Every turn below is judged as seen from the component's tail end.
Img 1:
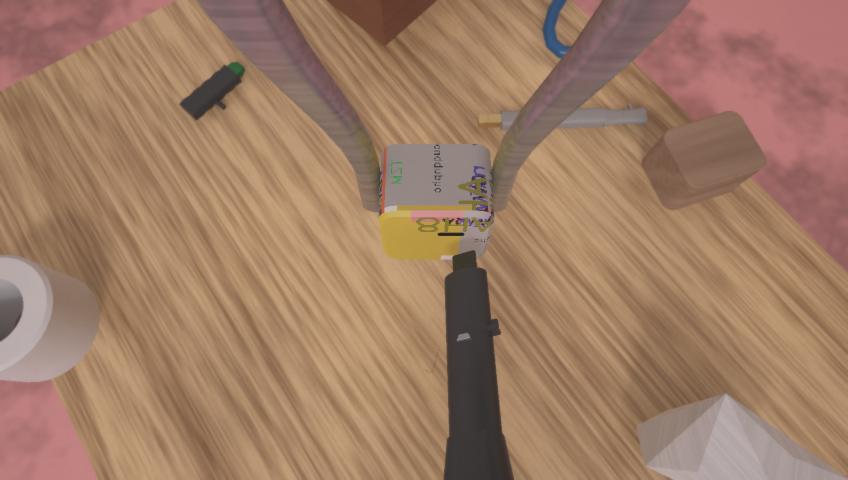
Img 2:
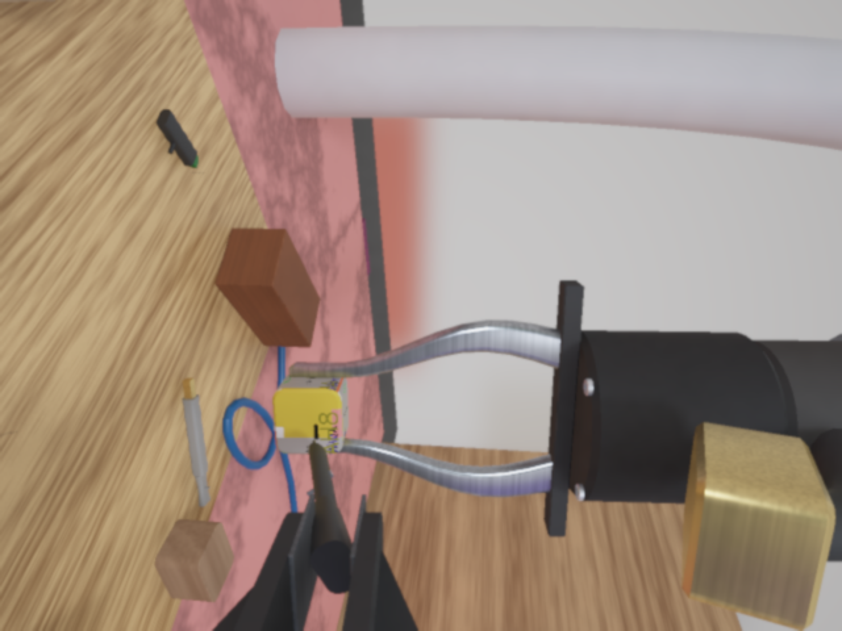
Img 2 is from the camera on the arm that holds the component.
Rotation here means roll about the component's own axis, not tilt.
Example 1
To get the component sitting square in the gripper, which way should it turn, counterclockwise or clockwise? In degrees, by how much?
25 degrees clockwise
